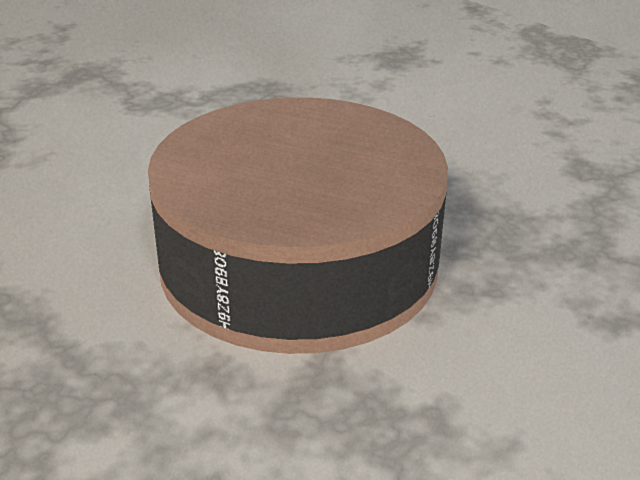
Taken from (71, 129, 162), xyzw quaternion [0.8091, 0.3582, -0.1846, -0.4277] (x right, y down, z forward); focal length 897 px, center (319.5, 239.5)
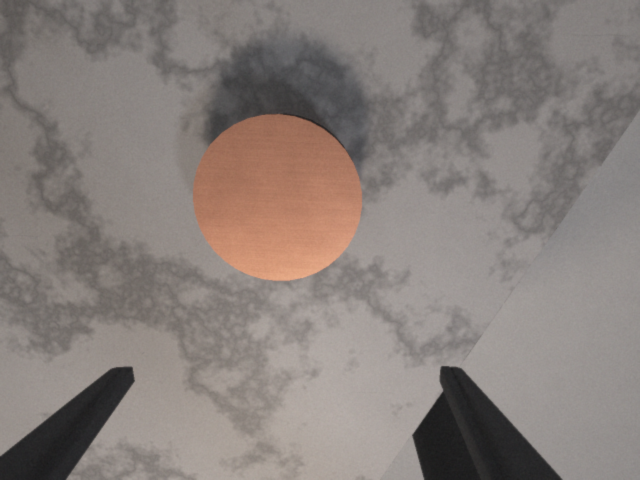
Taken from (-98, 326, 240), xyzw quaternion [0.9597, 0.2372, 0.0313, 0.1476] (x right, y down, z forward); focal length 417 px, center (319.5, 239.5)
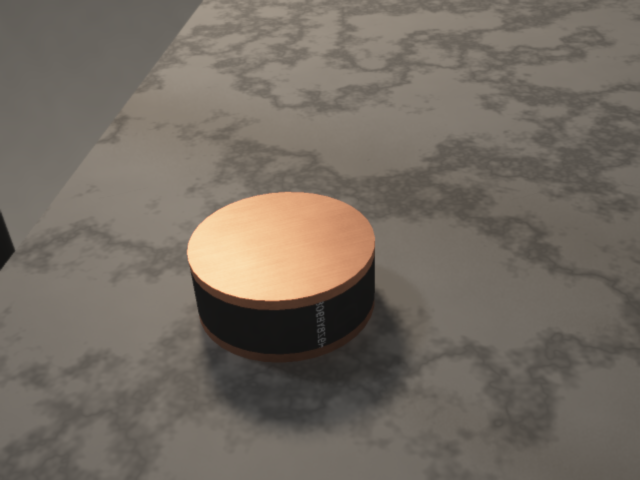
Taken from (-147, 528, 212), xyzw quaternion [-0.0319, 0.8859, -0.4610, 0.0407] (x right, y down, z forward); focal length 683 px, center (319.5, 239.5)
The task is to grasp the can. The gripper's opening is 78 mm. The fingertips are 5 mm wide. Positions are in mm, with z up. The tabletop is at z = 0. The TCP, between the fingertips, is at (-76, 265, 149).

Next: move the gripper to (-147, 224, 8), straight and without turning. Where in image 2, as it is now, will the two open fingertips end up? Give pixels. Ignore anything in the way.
(101, 232) and (234, 231)

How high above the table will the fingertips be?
8 mm

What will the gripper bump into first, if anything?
The can
